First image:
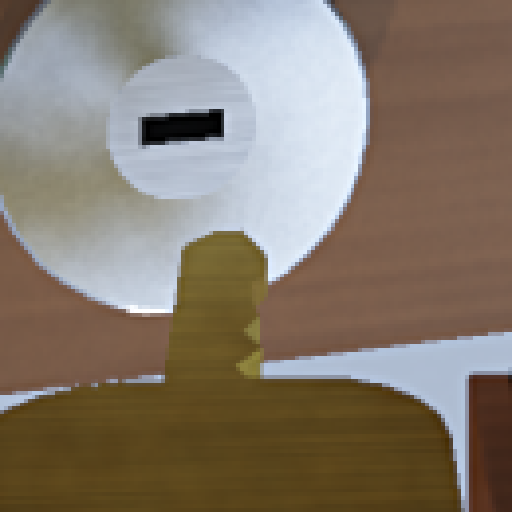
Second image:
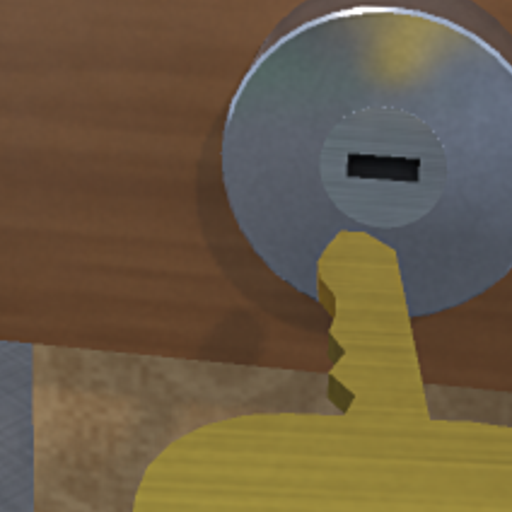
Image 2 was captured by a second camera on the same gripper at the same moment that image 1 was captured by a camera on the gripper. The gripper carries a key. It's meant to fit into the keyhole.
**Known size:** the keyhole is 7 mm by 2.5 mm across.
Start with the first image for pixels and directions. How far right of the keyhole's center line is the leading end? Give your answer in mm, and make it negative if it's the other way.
0.7
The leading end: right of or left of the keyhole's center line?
Right
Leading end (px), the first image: [228, 242]
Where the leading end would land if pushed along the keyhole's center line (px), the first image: [198, 149]
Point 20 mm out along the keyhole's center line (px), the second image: [367, 260]
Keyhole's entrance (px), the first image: [182, 127]
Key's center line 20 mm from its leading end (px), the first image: [218, 357]
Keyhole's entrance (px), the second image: [383, 167]
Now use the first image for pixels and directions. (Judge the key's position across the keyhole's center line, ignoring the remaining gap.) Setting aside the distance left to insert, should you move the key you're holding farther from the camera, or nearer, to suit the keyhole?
Nearer
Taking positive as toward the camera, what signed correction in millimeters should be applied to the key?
+2.3 mm
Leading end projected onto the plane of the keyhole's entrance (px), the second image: [370, 147]
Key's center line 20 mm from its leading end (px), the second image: [370, 379]
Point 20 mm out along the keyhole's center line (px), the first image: [208, 212]
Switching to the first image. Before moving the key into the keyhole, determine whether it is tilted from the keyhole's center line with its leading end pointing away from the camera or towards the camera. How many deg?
3° away
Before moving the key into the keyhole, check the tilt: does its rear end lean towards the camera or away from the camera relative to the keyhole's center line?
Towards
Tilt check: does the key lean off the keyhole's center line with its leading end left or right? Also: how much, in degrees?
8° right
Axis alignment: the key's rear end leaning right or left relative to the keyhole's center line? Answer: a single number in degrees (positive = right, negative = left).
-8
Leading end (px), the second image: [351, 242]
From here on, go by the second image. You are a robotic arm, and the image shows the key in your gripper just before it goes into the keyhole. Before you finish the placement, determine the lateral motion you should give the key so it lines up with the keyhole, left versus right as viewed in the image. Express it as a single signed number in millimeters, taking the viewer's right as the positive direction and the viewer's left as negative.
+1.5 mm
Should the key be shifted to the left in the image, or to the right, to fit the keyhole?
It should be shifted to the right.
